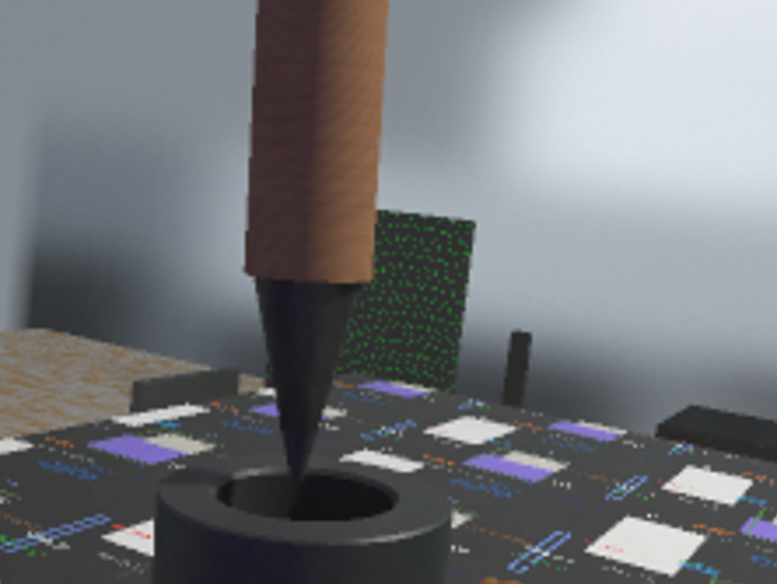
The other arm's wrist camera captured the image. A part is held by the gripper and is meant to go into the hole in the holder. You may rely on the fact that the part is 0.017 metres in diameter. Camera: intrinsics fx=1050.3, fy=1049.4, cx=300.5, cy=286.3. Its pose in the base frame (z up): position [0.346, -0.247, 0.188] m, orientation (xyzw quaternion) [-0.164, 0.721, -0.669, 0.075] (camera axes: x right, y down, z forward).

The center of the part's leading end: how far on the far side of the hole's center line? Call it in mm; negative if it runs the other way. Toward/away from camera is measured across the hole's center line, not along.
3.3

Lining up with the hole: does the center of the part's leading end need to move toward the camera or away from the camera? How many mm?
3.3 mm toward

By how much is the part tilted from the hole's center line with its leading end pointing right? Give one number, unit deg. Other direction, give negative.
0.0

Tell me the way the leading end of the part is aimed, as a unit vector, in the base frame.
[-0.06, -0.02, -1.00]

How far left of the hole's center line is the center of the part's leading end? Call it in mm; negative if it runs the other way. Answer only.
1.1

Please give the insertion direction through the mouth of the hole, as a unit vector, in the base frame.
[-0.06, -0.02, -1.00]

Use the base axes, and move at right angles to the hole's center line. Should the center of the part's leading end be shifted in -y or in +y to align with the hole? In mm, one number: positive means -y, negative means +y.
-2.8

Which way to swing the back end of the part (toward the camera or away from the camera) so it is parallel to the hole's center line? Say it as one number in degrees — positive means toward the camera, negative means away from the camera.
0.0

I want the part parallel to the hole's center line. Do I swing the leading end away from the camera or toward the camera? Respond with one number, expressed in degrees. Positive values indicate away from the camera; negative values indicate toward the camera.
0.0

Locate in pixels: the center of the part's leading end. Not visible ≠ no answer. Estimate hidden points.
[296, 478]

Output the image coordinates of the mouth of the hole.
[304, 491]

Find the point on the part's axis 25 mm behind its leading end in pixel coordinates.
[306, 294]

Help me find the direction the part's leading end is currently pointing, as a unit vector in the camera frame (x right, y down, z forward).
[-0.05, 0.99, 0.09]

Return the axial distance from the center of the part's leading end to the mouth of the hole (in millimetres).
0.7

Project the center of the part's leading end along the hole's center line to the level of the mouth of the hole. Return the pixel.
[296, 484]
